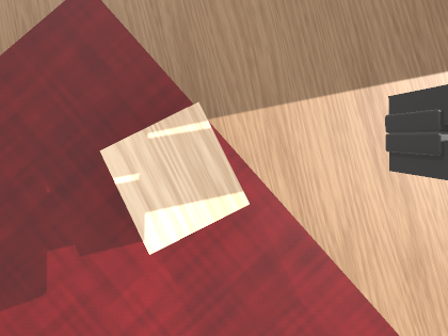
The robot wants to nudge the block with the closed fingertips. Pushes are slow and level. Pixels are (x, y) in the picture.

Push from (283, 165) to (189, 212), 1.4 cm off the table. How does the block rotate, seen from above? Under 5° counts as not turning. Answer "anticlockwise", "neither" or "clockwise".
clockwise
